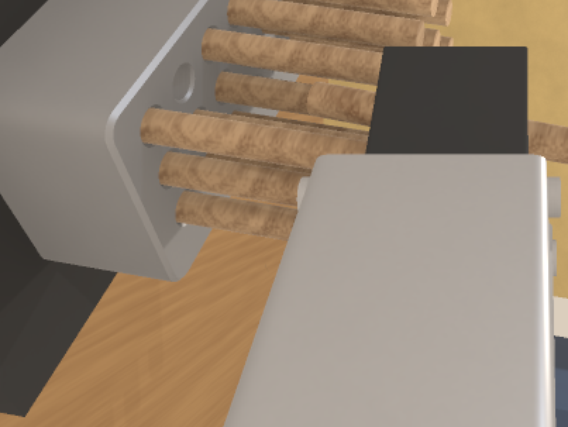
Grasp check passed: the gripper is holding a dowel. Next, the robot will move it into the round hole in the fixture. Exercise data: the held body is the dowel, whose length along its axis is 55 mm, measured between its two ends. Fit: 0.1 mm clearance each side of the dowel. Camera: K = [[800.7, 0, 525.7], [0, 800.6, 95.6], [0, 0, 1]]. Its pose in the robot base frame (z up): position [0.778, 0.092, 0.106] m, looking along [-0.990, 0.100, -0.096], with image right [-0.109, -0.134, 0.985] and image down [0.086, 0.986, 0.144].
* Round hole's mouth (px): (183, 83)
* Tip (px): (314, 98)
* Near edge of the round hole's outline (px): (174, 81)
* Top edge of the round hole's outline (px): (186, 65)
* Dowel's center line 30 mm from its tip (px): (495, 132)
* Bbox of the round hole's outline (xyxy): [174, 65, 193, 100]
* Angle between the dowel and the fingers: 76.3°
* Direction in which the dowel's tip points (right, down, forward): [-0.97, -0.17, 0.16]
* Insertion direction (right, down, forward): [-0.98, -0.14, 0.10]
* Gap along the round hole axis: 23.4 mm
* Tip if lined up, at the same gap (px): (319, 103)
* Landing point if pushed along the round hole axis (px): (177, 77)
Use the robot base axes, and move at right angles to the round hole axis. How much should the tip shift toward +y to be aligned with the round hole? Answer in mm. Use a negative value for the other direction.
1.0
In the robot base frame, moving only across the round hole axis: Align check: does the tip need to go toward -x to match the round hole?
Yes
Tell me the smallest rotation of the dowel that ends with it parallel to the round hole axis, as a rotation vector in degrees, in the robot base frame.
[1, -4, 0]
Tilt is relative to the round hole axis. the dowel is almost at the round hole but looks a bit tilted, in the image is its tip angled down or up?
its tip is angled up.
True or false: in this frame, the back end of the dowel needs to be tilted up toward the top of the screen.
True
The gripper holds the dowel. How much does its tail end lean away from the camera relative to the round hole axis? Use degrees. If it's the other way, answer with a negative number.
-3.9
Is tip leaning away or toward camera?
away
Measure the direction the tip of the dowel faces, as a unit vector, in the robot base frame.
[-0.07, -0.02, -1.00]
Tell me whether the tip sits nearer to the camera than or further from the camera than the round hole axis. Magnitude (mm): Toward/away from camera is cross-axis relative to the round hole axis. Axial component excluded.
Nearer, 2.4 mm
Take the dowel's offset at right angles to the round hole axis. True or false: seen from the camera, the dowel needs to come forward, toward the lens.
False
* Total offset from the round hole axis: 2.5 mm
